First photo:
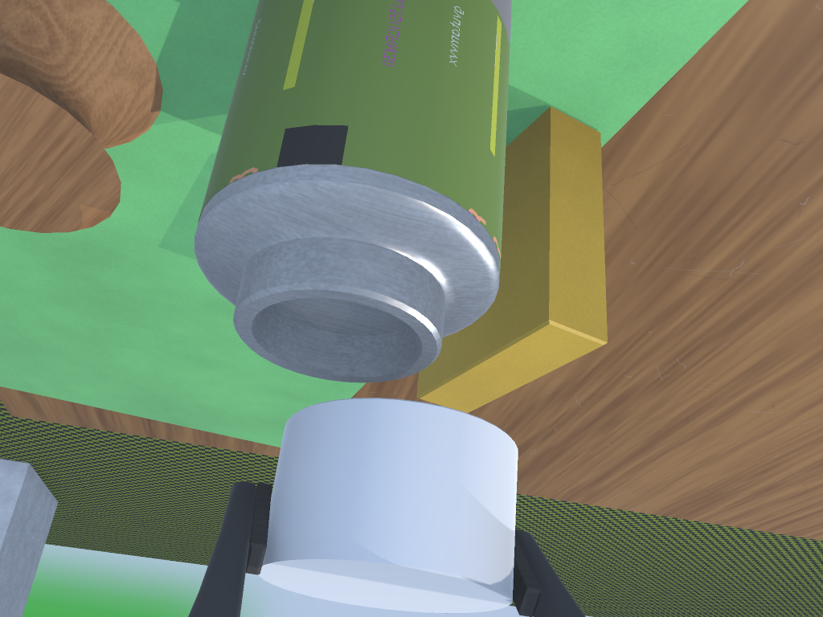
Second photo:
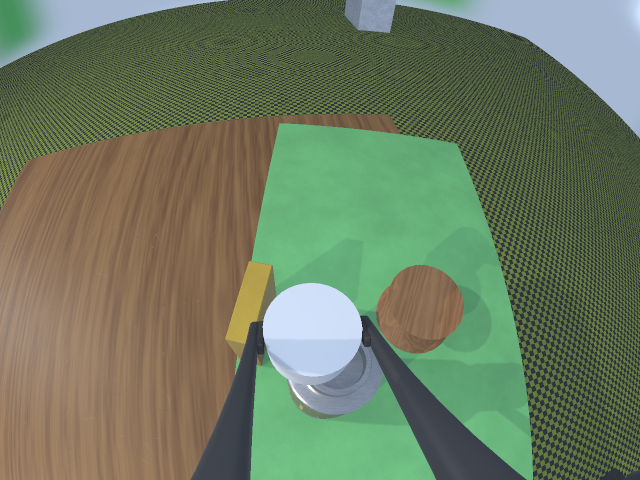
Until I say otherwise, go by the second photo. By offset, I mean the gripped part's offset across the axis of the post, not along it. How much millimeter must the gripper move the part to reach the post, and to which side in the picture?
15 mm to the right

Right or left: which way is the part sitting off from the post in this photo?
left

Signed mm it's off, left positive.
15 mm

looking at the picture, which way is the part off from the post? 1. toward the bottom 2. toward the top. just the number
2

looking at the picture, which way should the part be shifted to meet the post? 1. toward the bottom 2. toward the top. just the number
1

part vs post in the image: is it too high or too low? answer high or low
high
